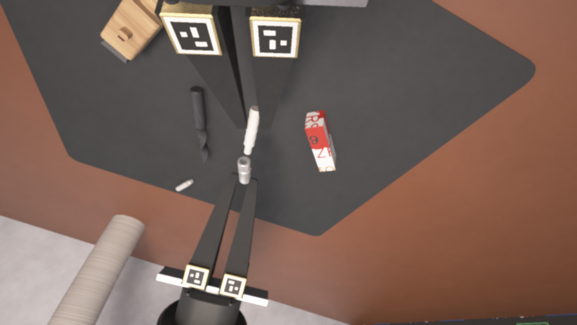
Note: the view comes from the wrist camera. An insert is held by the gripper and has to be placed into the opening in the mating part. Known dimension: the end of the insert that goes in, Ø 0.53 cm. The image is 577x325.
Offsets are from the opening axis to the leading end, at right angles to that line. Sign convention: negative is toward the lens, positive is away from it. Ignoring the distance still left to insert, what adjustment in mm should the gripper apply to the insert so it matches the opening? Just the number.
-1.9

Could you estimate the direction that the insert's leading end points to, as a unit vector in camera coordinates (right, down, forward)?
[-0.25, 0.74, 0.62]

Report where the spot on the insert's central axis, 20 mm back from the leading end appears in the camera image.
x=251, y=130

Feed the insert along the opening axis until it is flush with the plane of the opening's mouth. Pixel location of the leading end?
x=247, y=158

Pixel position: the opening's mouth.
x=243, y=160

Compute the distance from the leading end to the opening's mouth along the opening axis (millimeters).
7.5 mm

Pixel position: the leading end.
x=247, y=152

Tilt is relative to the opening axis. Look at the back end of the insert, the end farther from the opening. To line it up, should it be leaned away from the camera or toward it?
Toward it

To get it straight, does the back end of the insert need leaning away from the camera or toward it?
Toward the camera

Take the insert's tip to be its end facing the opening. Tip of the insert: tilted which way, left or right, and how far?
11° to the left

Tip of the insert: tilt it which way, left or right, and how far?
11° to the right

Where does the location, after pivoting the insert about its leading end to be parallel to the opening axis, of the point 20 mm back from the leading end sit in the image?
x=246, y=133
